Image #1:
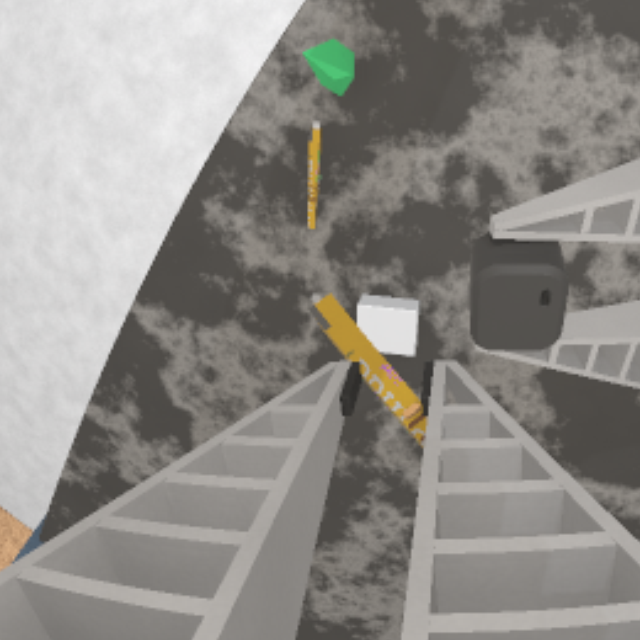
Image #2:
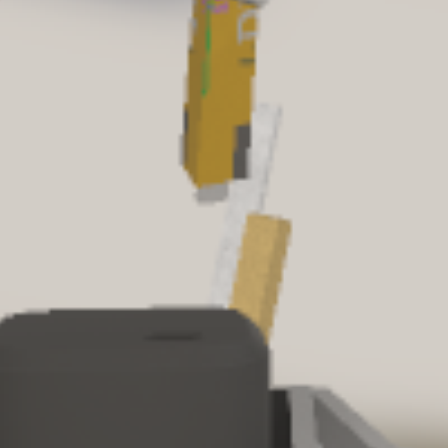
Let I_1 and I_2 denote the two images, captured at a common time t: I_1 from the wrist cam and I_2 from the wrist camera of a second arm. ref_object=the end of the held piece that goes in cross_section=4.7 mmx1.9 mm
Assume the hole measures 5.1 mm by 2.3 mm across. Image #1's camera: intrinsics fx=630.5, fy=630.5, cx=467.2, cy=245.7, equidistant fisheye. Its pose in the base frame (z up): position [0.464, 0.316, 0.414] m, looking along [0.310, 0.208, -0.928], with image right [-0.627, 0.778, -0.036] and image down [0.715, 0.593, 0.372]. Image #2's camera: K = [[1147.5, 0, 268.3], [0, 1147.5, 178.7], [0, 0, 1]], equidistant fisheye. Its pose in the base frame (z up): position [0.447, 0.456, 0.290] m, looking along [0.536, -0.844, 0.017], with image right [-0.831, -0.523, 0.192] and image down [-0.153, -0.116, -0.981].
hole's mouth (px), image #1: (545, 298)
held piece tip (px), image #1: (317, 300)
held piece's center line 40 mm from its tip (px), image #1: (406, 407)
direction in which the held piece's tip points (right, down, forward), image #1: [-0.58, -0.43, 0.70]
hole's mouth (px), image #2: (174, 337)
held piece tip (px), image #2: (212, 198)
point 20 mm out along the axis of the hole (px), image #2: (168, 119)
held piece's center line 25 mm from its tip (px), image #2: (222, 42)
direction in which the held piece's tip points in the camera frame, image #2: [-0.08, 0.79, 0.60]
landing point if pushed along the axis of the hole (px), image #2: (213, 260)
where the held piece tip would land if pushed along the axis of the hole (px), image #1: (323, 278)

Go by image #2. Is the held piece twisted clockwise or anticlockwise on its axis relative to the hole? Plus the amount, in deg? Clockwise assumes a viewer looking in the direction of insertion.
Hard to tell from this view: probably between 6° clockwise and 24° anticlockwise. I'd look again from closer, or from another side.

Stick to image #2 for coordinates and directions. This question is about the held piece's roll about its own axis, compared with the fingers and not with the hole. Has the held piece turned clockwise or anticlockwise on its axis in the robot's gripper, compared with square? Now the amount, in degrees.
Hard to tell from this view: probably between 6° clockwise and 25° anticlockwise. A closer look or another angle would help.

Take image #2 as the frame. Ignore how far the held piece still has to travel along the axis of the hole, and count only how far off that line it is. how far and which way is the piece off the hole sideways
5 mm right

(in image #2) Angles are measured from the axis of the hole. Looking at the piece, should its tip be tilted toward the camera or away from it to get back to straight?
toward

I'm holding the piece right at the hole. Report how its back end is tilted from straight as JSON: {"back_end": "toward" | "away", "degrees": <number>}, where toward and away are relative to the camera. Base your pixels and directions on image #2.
{"back_end": "toward", "degrees": 34}

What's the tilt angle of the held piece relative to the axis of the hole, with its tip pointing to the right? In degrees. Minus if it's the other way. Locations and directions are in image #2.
-3

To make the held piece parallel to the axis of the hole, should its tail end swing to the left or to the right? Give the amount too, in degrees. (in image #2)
left, 3°

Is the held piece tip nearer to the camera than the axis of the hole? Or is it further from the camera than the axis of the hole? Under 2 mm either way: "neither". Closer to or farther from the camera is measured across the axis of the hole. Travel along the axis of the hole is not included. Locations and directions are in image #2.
further

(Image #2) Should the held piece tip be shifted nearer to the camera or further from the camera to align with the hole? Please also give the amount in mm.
nearer, 54 mm
